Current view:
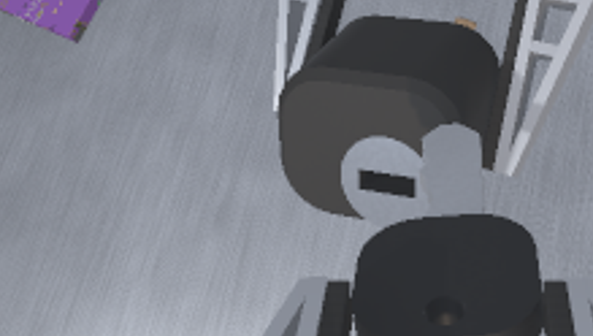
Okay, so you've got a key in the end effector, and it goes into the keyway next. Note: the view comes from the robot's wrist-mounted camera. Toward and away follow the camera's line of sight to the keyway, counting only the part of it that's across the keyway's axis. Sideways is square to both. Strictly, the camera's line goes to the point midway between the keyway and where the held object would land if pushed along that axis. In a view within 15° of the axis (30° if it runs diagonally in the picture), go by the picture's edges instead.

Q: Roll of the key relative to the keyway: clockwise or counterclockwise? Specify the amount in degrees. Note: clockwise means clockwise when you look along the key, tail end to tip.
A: 5° counterclockwise
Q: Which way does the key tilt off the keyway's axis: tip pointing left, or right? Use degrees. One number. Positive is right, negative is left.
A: -15
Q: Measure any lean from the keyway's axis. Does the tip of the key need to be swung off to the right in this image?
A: Yes.
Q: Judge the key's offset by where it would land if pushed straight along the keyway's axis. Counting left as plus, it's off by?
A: -3 mm
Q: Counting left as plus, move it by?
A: 3 mm
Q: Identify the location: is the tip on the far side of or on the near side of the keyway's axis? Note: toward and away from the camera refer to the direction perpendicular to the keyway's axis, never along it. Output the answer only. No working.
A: near side
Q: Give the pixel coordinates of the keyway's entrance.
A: [386, 183]
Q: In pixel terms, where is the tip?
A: [450, 132]
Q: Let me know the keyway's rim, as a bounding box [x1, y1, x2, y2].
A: [358, 168, 416, 198]
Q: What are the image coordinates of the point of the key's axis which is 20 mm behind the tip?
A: [448, 225]
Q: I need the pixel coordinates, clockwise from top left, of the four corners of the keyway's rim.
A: [358, 168], [415, 177], [416, 198], [359, 189]
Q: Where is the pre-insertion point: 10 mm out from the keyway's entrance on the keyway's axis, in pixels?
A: [359, 223]
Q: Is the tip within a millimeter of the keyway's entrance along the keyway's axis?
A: yes
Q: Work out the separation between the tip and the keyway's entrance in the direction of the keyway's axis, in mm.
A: 0
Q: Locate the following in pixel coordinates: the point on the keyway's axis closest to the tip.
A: [385, 185]
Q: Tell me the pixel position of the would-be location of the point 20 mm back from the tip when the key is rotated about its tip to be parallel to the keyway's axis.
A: [399, 214]
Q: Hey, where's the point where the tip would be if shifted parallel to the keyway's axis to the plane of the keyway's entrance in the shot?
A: [451, 130]
